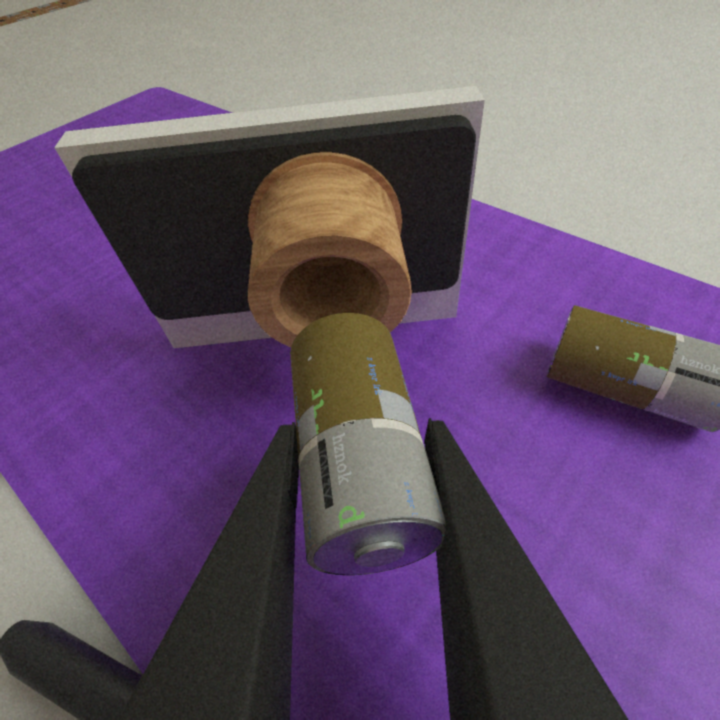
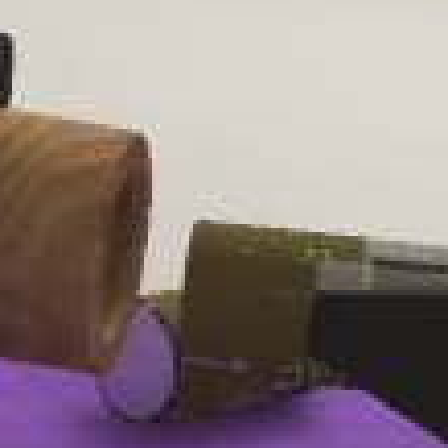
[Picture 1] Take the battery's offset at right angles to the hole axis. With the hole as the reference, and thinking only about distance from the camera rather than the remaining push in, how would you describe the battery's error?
Further from the camera than the target

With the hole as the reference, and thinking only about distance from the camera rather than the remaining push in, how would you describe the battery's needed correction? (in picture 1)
Closer to the camera

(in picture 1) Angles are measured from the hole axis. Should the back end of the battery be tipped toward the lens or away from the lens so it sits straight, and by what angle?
Away from the lens, 3°

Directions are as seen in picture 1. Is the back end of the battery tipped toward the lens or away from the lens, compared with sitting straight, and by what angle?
Toward the lens, 3°

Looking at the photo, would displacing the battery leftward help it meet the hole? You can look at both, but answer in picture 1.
Yes

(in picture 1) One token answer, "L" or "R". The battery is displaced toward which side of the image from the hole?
R

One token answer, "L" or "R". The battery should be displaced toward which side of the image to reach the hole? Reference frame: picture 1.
L

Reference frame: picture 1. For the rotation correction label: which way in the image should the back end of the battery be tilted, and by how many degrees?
Left, 4°

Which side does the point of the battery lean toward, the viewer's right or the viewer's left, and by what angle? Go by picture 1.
The viewer's left, 4°

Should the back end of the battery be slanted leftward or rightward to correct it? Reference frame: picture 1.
It should be slanted leftward.
